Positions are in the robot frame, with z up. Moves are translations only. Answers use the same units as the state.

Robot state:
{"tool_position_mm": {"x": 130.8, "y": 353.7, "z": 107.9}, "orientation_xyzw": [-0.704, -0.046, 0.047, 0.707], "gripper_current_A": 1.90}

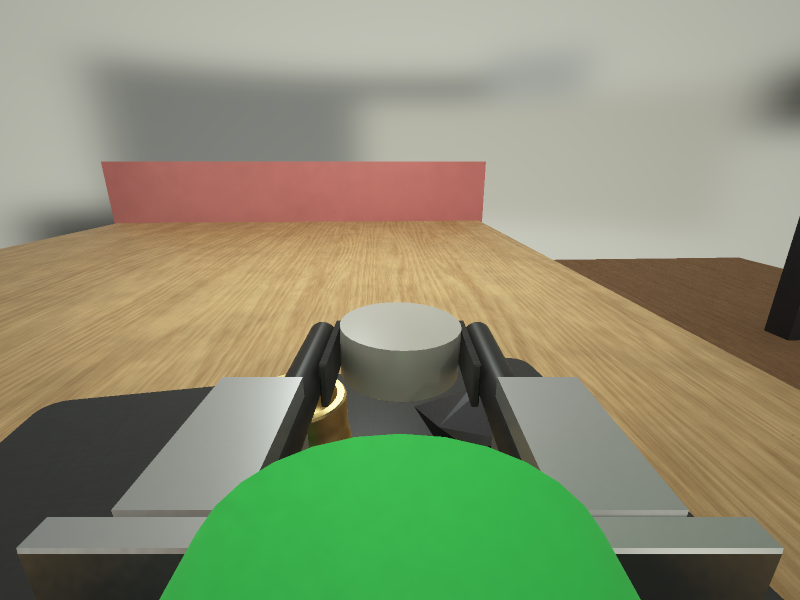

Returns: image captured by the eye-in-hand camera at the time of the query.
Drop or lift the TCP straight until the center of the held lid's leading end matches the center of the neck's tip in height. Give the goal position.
{"x": 130.8, "y": 353.7, "z": 97.3}

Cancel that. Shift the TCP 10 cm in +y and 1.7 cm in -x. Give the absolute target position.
{"x": 113.8, "y": 453.7, "z": 107.9}
